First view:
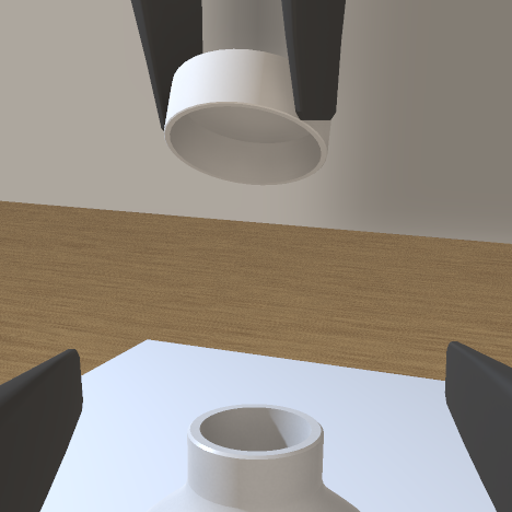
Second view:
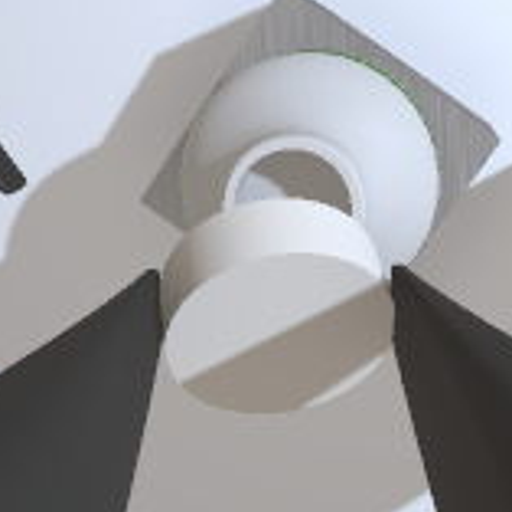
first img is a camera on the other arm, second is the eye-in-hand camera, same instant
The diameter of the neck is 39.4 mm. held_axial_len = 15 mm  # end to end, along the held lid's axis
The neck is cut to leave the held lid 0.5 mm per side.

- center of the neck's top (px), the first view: (255, 428)
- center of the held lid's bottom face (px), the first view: (245, 147)
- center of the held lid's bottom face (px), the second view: (269, 283)
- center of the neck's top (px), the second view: (292, 208)
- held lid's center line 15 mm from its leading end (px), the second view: (282, 339)
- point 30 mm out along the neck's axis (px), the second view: (277, 230)
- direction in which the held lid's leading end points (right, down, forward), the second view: [-0.16, -0.68, 0.71]
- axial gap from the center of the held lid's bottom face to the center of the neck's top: 78.9 mm
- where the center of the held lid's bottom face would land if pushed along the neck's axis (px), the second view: (310, 209)
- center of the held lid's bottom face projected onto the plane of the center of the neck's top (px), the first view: (243, 423)

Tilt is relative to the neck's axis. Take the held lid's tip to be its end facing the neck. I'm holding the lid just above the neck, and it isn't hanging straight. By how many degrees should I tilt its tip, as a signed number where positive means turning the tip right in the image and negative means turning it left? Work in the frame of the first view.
6.5°

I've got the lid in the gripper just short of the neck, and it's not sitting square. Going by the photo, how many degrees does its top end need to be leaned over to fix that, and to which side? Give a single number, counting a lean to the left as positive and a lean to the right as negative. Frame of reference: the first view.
6.5°

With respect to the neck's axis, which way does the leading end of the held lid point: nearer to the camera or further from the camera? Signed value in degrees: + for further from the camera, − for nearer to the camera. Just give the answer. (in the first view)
-33.3

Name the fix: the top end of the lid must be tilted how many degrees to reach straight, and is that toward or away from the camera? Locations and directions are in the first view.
33.3 degrees toward the camera

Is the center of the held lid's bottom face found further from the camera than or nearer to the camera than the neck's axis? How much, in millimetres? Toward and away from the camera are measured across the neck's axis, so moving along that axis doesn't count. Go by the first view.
further, 3.3 mm

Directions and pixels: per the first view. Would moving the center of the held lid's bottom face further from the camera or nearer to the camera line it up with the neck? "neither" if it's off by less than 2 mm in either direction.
nearer

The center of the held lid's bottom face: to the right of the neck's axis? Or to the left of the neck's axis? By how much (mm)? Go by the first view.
left, 3.7 mm
